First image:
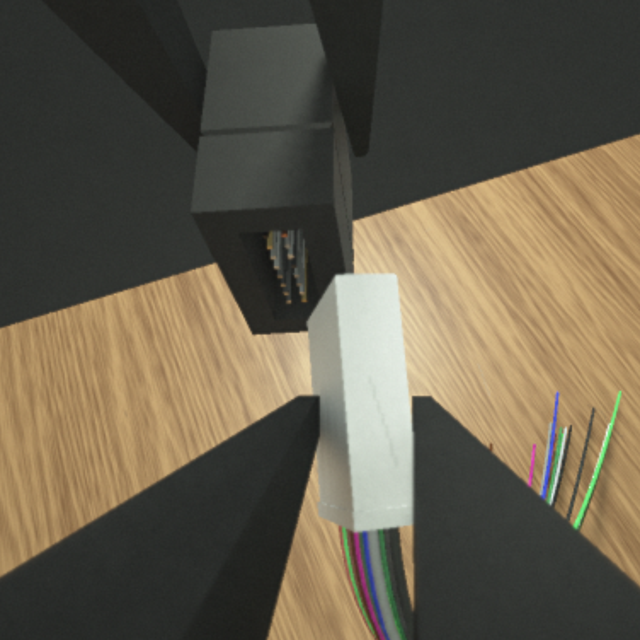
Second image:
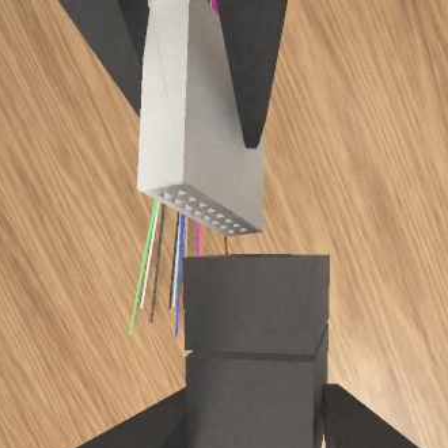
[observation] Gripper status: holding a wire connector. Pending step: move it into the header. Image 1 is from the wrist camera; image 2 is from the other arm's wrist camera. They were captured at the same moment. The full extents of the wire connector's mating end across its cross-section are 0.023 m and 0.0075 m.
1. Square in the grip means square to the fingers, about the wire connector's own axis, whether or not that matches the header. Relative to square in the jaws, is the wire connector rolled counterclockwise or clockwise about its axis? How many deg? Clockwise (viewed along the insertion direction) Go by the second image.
Clockwise, 17°

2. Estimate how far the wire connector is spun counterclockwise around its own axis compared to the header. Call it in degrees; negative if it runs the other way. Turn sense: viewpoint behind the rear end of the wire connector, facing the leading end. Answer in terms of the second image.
-16

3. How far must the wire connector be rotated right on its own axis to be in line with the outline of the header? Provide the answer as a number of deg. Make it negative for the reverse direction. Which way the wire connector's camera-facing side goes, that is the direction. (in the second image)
+16

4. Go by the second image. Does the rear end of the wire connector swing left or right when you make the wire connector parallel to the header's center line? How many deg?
Left, 2°

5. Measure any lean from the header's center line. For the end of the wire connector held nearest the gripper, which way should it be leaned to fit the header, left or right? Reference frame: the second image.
left

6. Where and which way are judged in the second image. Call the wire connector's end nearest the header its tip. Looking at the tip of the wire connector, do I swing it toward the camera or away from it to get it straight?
Away

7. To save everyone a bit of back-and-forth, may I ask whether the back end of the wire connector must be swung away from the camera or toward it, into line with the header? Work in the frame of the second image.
Toward

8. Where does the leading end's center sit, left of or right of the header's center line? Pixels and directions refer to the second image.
Left

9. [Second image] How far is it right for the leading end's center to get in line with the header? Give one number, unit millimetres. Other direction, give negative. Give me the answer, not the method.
+9.9

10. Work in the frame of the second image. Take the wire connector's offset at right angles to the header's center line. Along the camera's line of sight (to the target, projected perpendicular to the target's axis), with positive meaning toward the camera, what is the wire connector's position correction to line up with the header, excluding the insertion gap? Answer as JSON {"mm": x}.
{"mm": -2.0}

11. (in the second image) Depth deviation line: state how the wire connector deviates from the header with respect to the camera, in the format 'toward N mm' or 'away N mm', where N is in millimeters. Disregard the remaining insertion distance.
toward 2.0 mm
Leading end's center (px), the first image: [346, 299]
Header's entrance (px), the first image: [286, 280]
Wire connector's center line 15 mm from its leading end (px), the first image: [355, 410]
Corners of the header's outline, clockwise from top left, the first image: [238, 233], [301, 229], [324, 317], [274, 320]
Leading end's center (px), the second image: [207, 214]
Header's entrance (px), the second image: [270, 255]
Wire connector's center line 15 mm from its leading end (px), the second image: [210, 122]
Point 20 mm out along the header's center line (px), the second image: [270, 126]
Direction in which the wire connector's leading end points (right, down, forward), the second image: [-0.01, 0.99, -0.12]
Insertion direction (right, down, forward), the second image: [-0.01, 0.99, 0.16]
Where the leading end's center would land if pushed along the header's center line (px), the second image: [208, 255]
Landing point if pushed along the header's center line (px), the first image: [345, 260]
